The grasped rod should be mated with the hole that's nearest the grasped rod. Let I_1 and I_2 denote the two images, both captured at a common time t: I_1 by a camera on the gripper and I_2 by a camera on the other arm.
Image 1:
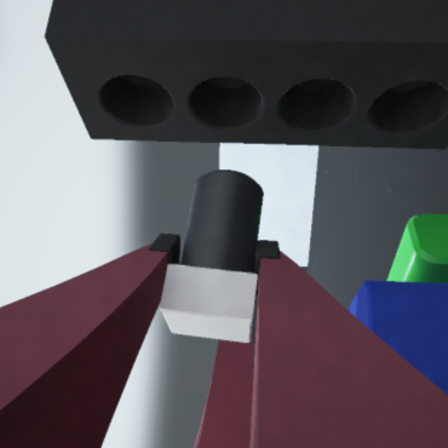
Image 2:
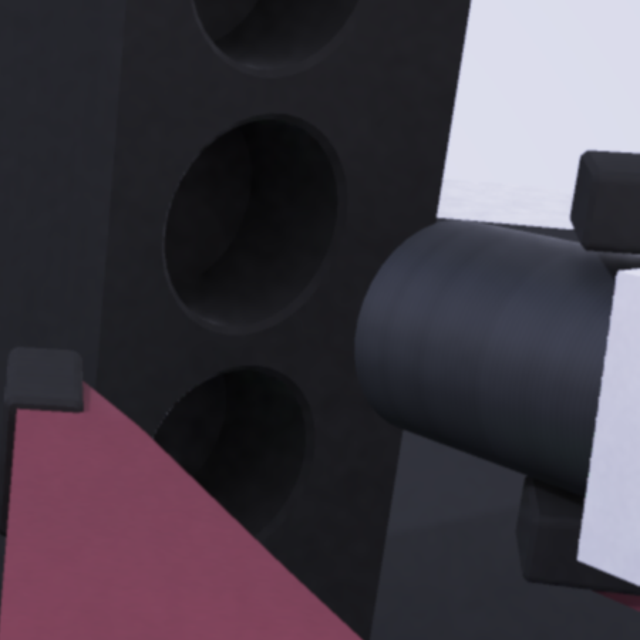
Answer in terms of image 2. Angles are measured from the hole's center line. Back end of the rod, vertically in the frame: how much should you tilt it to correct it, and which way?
4.1°, down
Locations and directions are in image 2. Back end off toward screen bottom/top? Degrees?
Toward screen top, 4.1°
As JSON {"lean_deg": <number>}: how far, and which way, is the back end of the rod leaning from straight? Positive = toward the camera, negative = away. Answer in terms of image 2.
{"lean_deg": 1.8}
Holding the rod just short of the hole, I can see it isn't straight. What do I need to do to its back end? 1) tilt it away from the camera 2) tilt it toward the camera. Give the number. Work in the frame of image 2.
1
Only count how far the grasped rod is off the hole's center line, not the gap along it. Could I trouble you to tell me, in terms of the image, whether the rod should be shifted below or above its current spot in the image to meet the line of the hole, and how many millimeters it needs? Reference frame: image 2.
Above, 3.1 mm
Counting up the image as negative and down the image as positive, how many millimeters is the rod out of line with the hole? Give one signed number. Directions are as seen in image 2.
+3.1 mm
